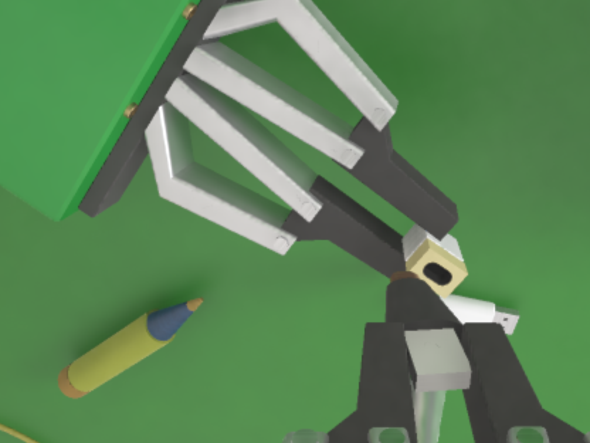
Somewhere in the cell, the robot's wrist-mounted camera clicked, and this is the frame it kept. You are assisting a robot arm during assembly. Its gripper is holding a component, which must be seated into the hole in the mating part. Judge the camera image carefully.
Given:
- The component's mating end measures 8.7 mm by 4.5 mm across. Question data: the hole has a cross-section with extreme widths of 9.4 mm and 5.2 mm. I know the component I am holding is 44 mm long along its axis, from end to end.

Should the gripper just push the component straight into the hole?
Not yet. Swing the component's tail end 7.5 degrees to the left and 2.4 degrees nearer to the camera, pivoting on its tip. Twist it 34.2 degrees clockwise, as seen from its tail end. Shift the component 10.0 mm to the right and 4.6 mm further from the camera. Then slide it straight in.

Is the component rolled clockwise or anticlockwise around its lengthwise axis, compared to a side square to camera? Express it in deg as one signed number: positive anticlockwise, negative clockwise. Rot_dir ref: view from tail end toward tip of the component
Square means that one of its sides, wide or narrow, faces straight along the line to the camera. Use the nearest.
-22.3

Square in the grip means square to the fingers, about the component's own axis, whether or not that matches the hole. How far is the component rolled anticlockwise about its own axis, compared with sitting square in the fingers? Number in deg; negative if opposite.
-1.8

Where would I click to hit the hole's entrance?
(437, 274)

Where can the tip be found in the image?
(403, 276)

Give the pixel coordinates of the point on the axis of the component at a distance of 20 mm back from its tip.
(419, 317)

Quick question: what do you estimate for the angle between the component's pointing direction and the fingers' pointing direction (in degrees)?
7.8

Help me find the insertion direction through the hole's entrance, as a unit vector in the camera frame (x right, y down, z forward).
[-0.02, -0.42, 0.91]

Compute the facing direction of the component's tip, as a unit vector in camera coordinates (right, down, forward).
[-0.16, -0.43, 0.89]

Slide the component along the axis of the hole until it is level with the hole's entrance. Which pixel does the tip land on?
(401, 267)

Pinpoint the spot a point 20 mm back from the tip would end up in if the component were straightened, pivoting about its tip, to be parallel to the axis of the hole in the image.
(408, 316)
